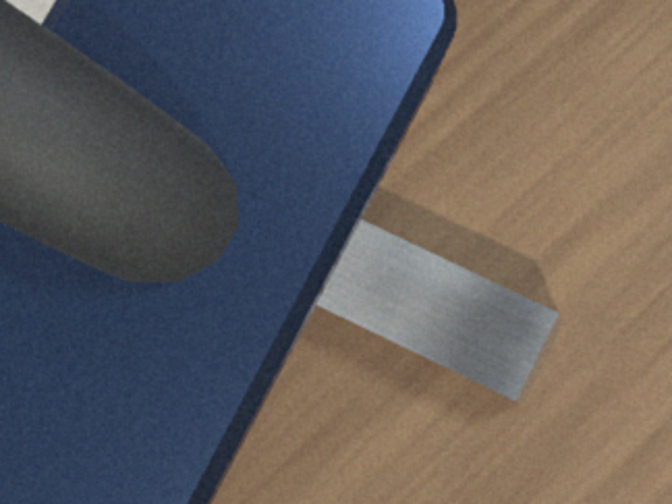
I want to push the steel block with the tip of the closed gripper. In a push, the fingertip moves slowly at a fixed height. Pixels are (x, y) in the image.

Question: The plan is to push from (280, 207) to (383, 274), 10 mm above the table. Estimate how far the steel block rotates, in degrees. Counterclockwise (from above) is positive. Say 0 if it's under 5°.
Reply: 0
